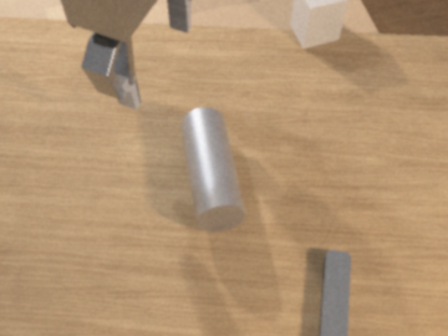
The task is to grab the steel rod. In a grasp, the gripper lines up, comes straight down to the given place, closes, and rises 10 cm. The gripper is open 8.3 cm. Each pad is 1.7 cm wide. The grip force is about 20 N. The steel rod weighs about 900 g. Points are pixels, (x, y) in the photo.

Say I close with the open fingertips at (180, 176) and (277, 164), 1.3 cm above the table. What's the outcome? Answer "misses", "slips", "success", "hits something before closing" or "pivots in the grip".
success
